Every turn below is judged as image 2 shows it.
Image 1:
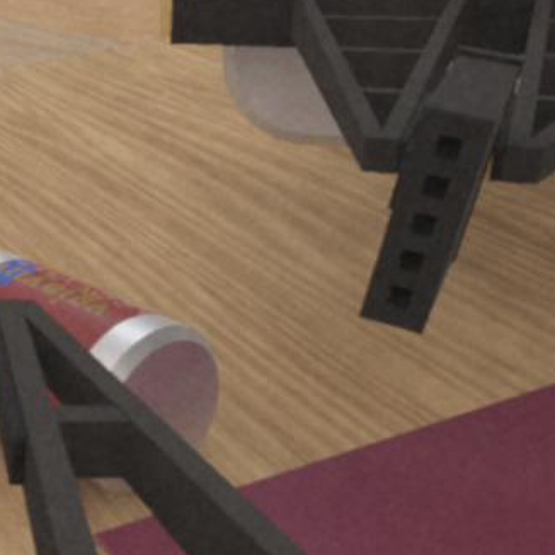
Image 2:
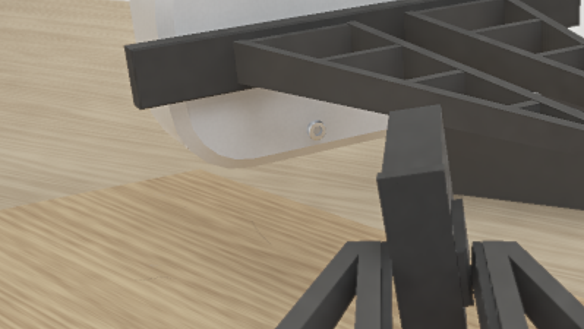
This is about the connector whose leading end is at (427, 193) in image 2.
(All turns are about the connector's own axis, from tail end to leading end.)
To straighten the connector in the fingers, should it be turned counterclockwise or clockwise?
clockwise
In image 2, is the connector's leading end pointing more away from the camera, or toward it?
away
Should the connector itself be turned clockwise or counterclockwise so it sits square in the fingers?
clockwise
